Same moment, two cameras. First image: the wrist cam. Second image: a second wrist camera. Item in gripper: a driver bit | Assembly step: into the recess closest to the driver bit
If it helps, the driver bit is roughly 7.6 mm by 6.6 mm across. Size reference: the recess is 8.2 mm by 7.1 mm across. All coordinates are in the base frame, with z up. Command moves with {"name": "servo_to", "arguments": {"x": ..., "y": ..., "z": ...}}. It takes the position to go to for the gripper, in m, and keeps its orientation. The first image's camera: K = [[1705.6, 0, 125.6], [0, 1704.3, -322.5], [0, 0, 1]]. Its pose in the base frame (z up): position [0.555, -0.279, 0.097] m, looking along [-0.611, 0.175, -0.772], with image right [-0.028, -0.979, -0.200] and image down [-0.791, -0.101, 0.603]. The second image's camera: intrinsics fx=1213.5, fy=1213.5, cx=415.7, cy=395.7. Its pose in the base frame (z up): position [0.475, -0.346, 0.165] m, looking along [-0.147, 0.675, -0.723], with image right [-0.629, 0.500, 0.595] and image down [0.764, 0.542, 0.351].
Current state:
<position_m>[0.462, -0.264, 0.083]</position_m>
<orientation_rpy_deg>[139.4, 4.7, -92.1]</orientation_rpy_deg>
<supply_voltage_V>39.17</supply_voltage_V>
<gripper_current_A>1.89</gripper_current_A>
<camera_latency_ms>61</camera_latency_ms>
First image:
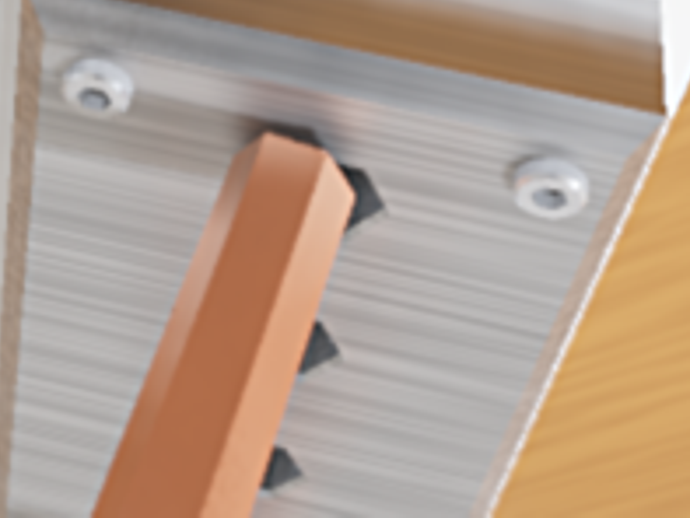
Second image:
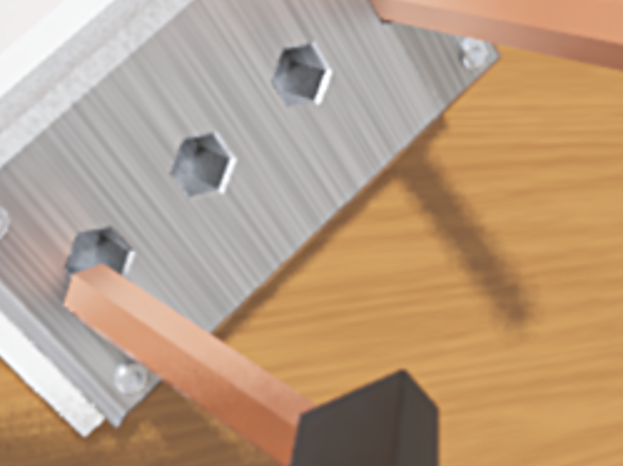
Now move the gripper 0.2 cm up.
{"name": "servo_to", "arguments": {"x": 0.462, "y": -0.264, "z": 0.085}}

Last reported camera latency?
61 ms
